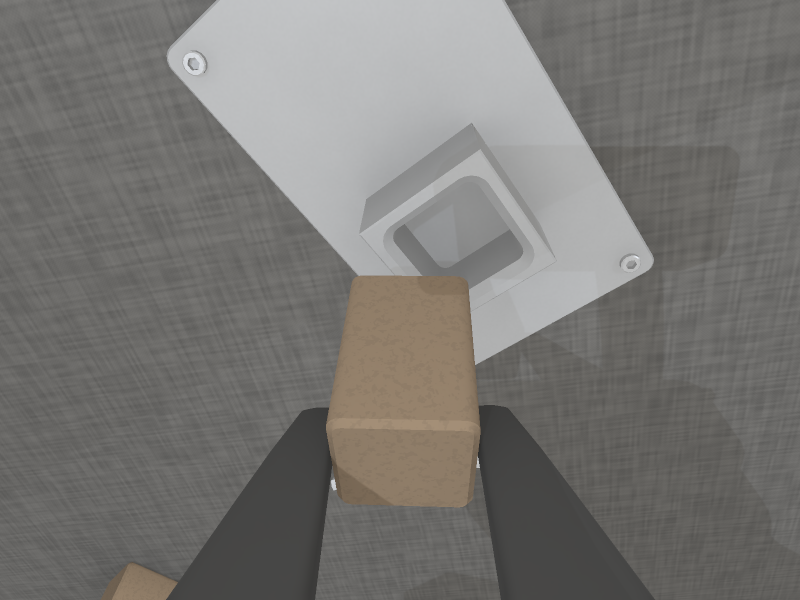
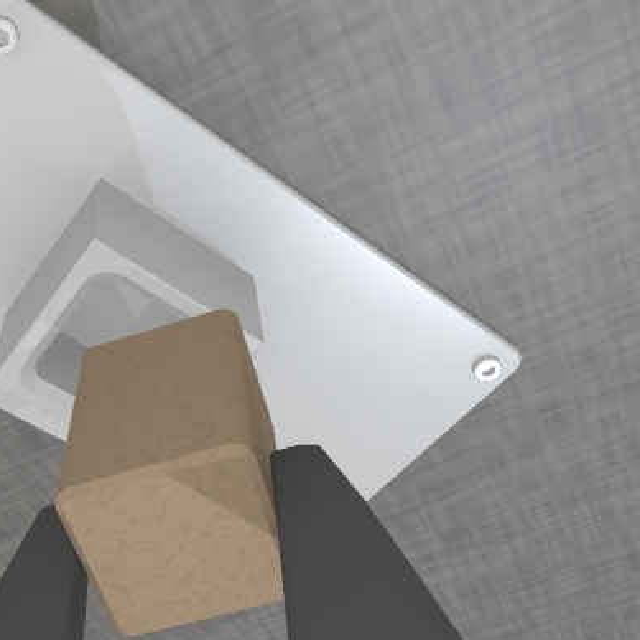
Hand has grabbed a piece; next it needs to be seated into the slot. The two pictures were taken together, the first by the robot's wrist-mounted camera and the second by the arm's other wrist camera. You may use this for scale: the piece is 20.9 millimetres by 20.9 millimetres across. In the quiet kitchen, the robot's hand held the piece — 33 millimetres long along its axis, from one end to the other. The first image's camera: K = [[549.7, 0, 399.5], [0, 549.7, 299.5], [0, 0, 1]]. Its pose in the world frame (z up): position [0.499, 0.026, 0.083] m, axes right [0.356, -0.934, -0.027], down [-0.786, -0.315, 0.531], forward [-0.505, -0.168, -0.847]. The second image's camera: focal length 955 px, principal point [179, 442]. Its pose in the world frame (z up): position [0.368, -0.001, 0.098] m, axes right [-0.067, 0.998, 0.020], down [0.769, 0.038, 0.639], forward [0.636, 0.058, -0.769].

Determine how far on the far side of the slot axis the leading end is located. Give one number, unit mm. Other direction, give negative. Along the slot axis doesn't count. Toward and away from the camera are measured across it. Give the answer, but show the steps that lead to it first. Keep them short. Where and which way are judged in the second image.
The second image: leading end at [180, 393], slot at [124, 365]
The first image: leading end at [410, 316], slot at [458, 248]
Let g be the gap along the axis, d the offset away from the second image's camera, and s the offset to the right in the second image
s ≈ 7.9 mm
In the second image it looks 3.4 mm out along the axis: 0.58 g + 0.82 d - 0.04 s = 3.4
In the first image it looks 11.3 mm out along the axis: 0.46 g - 0.78 d - 0.43 s = 11.3
Solving: g = 18.0 mm, d = -8.2 mm
=> -8.2

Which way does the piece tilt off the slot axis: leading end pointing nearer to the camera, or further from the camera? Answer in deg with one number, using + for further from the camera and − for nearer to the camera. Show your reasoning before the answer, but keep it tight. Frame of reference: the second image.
Leading end at [180, 393]
30 mm back along its center line: [179, 532]
If it were straight, that would be at [186, 560]
The difference has a component of 26.1 px nearer to the camera
At about 6.56 px/mm, that's 26.1 / 6.56 = 4.0 mm
Its back end leans asin(4.0 / 30) = 8° that way, so its leading end points further from the camera
=> +8

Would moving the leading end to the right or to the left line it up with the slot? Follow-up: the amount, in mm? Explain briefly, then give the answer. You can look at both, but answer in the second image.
Leading end at [180, 393], slot at [124, 365]
Gap along the axis ≈ 18.2 mm
Pushed straight in, it lands at [177, 319]
Its miss has a component of 52.7 px to the right
Scale that way ≈ 6.68 px/mm
Offset = 52.7 / 6.68 = 7.9 mm
=> left, 7.9 mm

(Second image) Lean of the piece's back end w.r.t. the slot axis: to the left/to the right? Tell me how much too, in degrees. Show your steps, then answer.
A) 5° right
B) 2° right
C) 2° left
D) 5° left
Leading end at [180, 393]
30 mm back along its center line: [179, 532]
If it were straight, that would be at [186, 560]
The difference has a component of 7.4 px to the left
At about 9.33 px/mm, that's 7.4 / 9.33 = 0.8 mm
Its back end leans asin(0.8 / 30) = 2° that way, so its leading end points to the right
=> C
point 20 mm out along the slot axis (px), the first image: [466, 298]
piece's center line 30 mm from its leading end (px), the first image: [404, 451]
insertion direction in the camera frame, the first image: [0.03, -0.53, 0.85]
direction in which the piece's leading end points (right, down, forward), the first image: [0.04, -0.64, 0.77]
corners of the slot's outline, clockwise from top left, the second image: [103, 278], [224, 350], [143, 441], [27, 379]
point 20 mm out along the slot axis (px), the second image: [121, 450]
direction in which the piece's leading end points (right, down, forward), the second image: [0.00, -0.53, 0.85]
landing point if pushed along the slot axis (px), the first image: [411, 270]

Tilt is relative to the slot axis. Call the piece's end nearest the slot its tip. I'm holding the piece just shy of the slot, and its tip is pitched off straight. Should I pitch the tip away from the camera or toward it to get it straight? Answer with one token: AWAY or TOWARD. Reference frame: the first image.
AWAY
